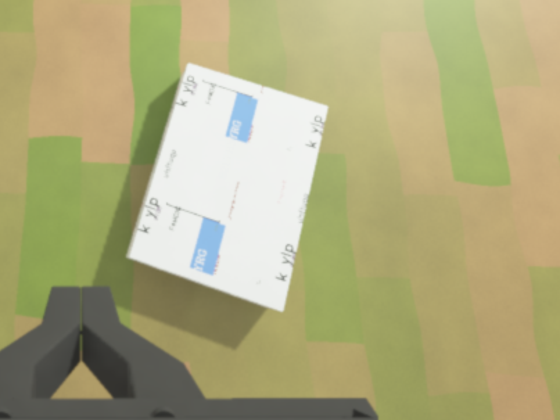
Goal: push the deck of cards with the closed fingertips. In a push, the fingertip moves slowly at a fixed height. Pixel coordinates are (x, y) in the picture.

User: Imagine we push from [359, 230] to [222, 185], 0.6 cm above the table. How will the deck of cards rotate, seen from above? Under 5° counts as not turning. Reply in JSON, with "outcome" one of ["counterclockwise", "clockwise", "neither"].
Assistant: {"outcome": "neither"}
